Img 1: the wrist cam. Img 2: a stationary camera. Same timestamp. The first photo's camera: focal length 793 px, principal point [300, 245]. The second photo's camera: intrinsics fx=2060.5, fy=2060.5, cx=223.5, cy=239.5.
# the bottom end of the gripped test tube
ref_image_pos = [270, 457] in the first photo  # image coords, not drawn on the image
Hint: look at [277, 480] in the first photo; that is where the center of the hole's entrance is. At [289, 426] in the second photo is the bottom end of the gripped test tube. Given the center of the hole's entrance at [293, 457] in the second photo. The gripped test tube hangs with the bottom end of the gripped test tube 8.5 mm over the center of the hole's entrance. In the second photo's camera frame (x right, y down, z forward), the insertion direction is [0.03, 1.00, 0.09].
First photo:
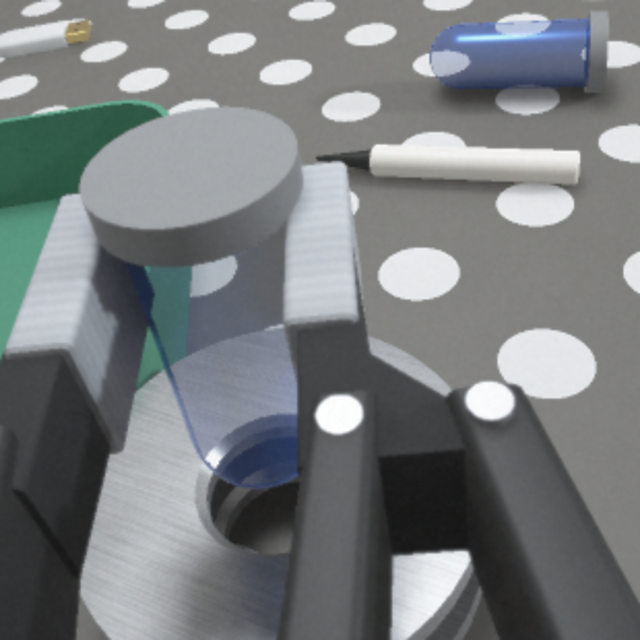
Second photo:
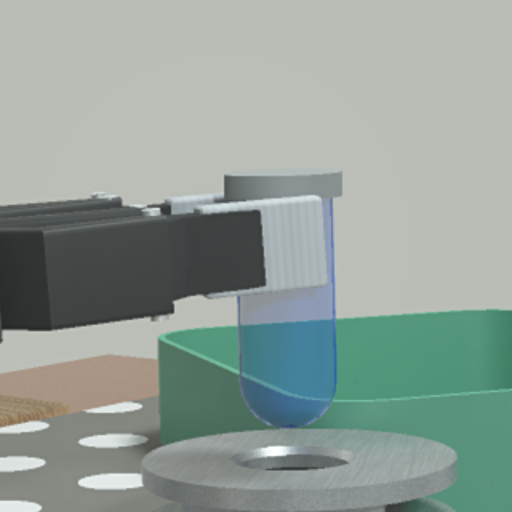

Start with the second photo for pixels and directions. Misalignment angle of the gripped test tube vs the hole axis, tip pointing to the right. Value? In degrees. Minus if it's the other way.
0
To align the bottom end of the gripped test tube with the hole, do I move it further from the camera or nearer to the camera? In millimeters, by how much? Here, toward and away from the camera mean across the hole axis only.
further, 0.2 mm
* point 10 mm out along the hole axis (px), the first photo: [269, 449]
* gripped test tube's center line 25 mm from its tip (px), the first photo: [246, 369]
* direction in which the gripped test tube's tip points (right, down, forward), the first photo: [0.15, 0.78, 0.61]
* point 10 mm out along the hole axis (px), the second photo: [292, 421]
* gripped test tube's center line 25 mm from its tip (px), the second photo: [287, 334]
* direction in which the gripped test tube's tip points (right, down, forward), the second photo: [0.03, 1.00, 0.09]
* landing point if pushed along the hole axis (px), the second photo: [290, 458]
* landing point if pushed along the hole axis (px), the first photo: [277, 483]
